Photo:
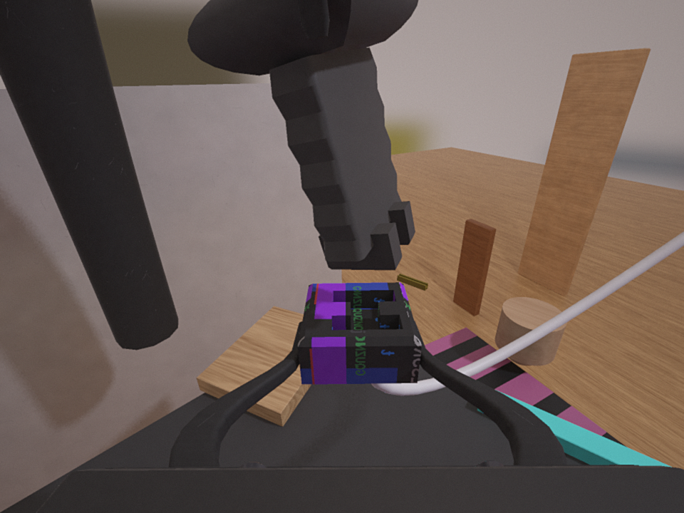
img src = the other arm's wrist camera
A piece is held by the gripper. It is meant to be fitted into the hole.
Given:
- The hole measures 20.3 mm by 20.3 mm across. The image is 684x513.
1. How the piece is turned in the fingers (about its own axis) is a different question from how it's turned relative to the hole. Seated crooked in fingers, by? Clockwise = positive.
+25.1°
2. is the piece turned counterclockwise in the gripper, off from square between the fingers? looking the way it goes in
no
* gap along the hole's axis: 19 mm
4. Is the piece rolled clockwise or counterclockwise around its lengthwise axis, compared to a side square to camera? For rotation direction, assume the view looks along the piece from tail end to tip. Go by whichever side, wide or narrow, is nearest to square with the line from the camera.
clockwise
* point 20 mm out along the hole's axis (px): (365, 249)
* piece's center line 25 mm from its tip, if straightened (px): (376, 161)
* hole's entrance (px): (365, 308)
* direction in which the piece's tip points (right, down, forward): [0.26, 0.86, 0.45]
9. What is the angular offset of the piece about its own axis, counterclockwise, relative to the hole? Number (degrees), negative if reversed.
-25.0
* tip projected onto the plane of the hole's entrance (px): (372, 308)
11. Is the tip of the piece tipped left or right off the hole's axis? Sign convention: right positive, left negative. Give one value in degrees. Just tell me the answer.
13.5
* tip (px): (373, 252)
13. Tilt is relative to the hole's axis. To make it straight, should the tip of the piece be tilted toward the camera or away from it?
The tip should be tilted 1.7° toward the camera.
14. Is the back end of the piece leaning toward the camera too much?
Yes
